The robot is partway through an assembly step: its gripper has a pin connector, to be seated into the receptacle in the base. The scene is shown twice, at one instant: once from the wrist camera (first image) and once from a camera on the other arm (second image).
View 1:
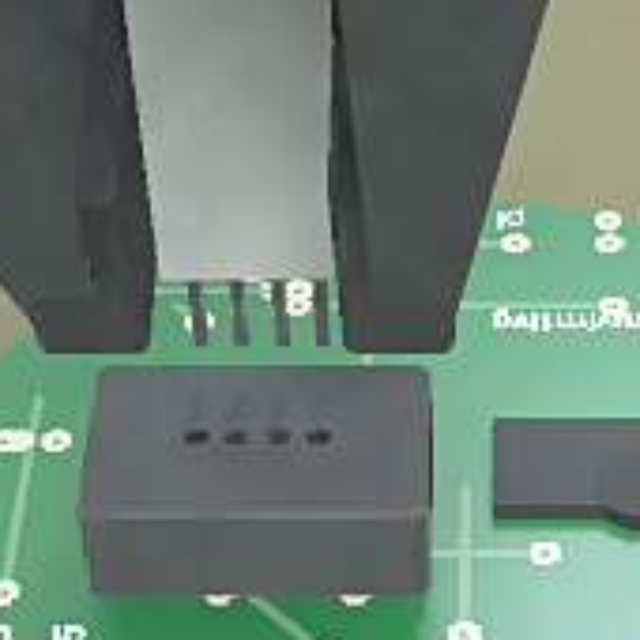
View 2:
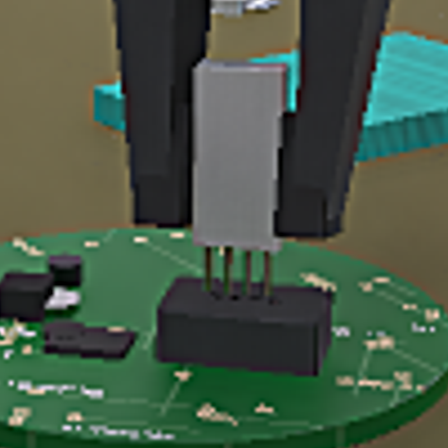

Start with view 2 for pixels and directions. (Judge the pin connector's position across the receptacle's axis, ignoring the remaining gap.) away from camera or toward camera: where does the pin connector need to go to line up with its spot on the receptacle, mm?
away from camera, 5 mm
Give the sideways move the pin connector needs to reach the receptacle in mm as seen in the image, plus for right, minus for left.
+1 mm
